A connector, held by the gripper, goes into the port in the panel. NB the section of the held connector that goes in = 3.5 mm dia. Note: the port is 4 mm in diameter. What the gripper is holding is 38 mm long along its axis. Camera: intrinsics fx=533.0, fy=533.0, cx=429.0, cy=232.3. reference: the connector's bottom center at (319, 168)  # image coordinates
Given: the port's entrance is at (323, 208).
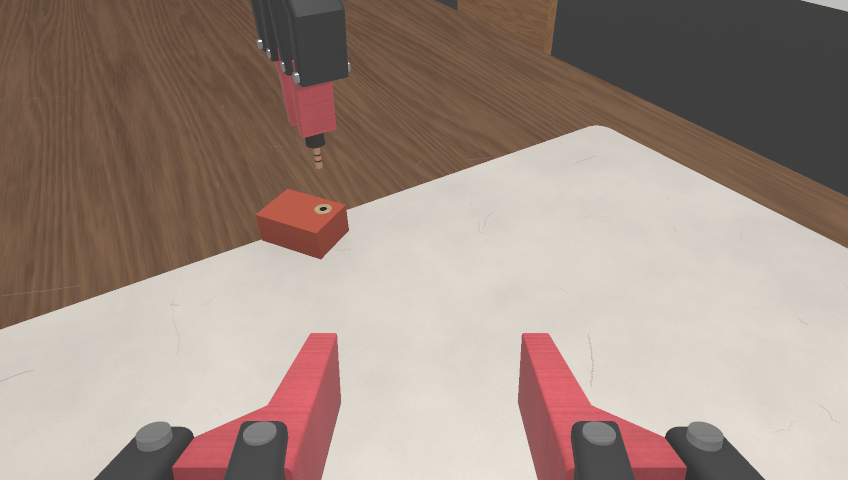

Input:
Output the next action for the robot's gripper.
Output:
Shift the connector 1.4 mm left and 4.9 mm towards the camera. Then guide it straight in.
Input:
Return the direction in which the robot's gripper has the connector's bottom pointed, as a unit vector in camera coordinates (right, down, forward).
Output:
[0.01, 0.79, 0.61]
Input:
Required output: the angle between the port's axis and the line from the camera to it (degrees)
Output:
56 degrees
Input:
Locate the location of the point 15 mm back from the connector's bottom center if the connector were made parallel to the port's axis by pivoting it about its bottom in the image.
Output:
(315, 142)
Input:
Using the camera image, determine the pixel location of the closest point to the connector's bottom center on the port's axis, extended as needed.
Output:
(317, 173)
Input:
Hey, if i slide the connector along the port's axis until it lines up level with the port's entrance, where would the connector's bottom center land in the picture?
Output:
(325, 203)
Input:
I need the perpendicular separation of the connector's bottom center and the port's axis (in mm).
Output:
5.1 mm
